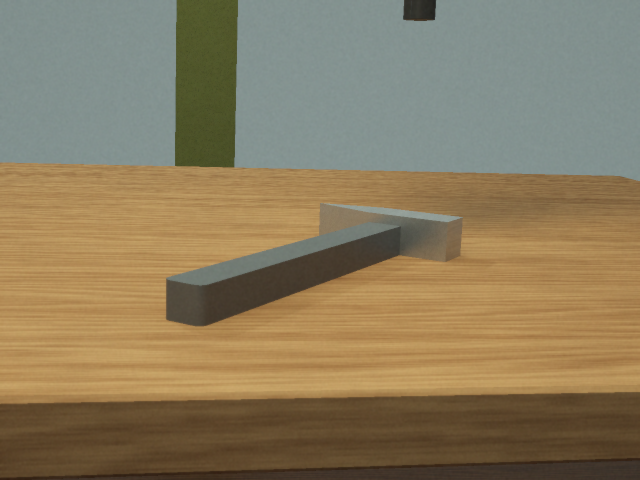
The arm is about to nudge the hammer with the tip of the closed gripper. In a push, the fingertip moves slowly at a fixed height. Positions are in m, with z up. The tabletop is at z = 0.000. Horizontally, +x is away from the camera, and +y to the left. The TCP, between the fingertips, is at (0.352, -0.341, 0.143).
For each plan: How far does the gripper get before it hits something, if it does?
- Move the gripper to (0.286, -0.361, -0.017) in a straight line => About 0.131 m
